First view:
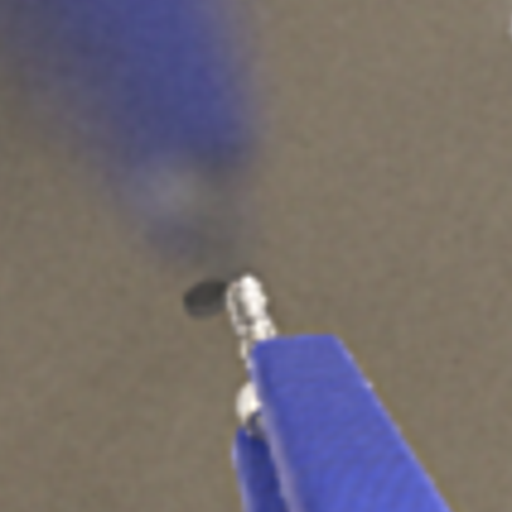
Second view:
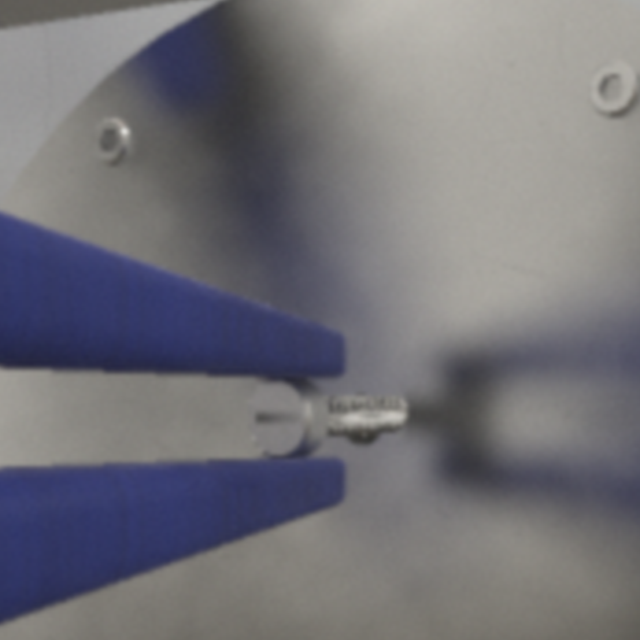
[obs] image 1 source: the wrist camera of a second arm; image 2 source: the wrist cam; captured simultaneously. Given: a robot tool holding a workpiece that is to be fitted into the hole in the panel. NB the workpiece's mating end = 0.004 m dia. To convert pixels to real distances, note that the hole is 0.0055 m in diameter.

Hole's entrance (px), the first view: (207, 299)
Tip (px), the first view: (243, 293)
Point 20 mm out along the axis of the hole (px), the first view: (253, 427)
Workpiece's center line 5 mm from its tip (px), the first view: (253, 324)
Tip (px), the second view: (392, 413)
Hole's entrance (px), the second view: (361, 420)
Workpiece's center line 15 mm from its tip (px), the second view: (303, 417)
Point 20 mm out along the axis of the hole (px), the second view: (245, 420)
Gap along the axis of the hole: 0.2 mm
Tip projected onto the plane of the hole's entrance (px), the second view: (394, 413)
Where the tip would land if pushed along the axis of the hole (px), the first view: (243, 291)
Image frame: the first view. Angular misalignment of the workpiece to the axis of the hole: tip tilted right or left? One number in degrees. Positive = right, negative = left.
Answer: 3
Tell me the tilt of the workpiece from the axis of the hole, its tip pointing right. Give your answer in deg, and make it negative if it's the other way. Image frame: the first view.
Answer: 3
